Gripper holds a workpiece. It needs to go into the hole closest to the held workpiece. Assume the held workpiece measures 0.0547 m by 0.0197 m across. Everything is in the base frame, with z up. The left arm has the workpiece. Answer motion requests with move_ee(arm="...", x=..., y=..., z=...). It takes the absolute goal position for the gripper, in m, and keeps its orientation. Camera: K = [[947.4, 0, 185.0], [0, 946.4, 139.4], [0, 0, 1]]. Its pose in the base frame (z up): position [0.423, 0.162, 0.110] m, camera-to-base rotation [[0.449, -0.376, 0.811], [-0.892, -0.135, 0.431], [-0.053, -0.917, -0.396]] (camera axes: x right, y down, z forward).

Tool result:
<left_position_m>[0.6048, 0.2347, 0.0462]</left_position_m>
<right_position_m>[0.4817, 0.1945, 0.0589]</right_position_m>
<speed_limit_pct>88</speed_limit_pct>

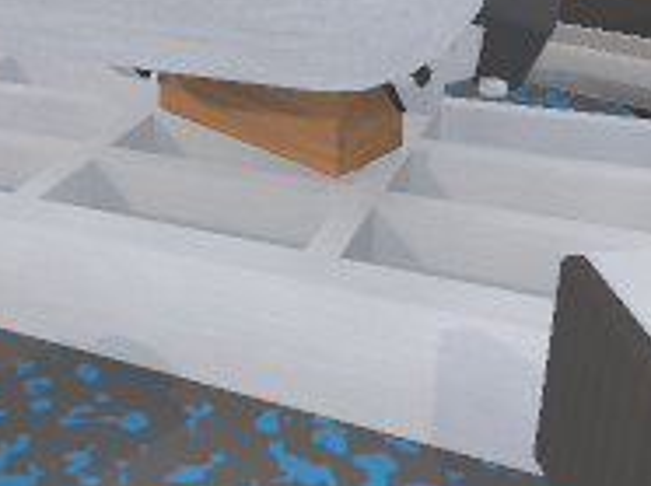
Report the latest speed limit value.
88%
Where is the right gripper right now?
[0.4817, 0.1945, 0.0589]
